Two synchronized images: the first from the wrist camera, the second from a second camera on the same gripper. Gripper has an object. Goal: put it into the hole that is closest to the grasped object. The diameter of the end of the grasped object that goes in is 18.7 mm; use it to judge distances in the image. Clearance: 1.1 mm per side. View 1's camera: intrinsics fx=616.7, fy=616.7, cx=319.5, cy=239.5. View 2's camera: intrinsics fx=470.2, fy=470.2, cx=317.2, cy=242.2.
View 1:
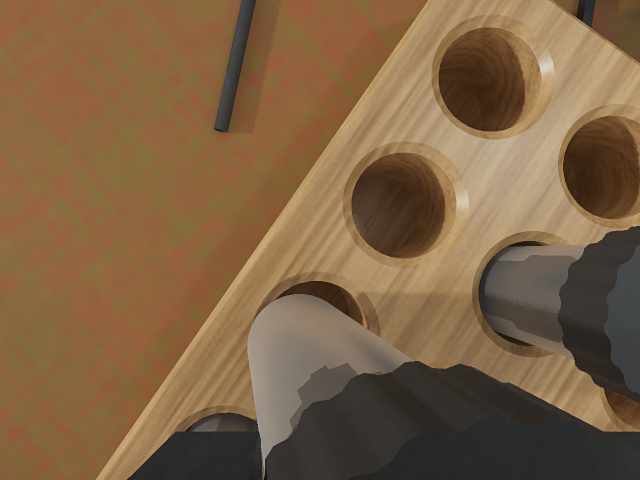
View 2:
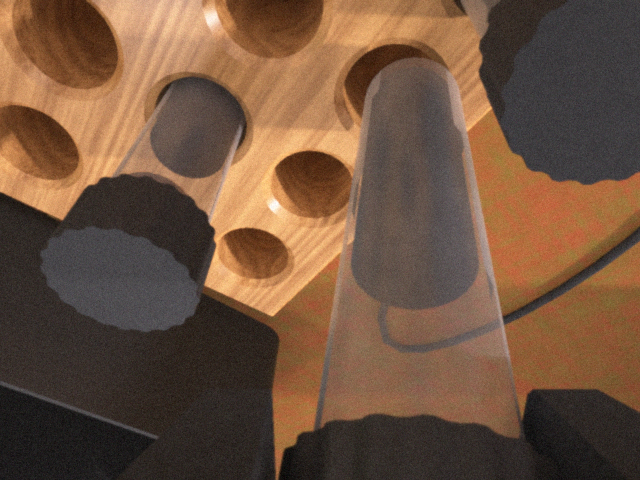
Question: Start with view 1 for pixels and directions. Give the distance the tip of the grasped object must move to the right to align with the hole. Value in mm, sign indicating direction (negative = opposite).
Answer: 4

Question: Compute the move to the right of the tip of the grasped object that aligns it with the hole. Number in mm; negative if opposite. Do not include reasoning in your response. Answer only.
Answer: 4

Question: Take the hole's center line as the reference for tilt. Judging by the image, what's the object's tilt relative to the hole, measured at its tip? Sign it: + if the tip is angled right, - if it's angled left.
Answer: -4.7°

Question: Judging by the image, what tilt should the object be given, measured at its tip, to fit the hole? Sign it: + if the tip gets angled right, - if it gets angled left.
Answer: 4.7°

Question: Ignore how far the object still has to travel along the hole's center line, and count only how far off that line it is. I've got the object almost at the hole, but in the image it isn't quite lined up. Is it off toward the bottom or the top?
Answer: bottom

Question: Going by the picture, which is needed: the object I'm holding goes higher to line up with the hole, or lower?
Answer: higher

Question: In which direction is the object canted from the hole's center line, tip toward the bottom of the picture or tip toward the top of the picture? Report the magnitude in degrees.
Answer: 1.4 degrees up

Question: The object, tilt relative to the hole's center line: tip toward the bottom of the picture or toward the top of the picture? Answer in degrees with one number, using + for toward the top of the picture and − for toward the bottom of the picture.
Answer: 1.4

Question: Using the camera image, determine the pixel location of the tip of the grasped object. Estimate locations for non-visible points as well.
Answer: (298, 344)

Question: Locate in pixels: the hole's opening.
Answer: (316, 336)

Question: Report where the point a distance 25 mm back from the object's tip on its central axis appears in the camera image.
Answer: (317, 374)

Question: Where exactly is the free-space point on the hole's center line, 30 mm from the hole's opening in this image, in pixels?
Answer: (328, 364)

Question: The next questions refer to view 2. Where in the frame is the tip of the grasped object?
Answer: (411, 102)

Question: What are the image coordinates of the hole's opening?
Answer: (392, 97)

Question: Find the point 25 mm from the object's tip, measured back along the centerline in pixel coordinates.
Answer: (412, 170)

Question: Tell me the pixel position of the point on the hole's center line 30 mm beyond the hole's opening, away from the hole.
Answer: (402, 182)

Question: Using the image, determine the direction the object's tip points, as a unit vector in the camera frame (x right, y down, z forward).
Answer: [0.14, -0.66, 0.74]

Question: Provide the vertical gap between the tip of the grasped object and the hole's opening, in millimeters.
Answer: 4

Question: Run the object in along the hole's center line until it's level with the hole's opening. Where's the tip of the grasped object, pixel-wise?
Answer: (410, 93)

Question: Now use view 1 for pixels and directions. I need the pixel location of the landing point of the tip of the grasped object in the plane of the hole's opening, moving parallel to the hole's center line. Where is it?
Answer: (297, 341)
